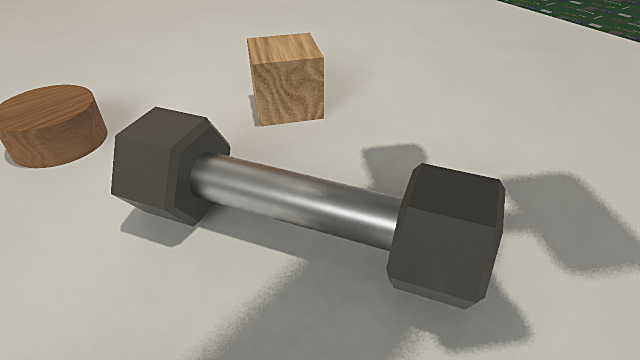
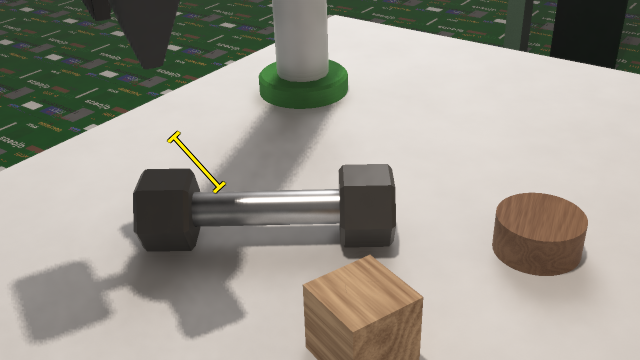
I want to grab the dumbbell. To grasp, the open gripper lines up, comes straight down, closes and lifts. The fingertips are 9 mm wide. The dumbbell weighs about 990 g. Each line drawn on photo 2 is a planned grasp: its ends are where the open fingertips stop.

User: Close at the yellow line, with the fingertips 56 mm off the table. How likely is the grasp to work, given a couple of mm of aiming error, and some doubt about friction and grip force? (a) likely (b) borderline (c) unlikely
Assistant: c

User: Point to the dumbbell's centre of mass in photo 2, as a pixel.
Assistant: [267, 207]
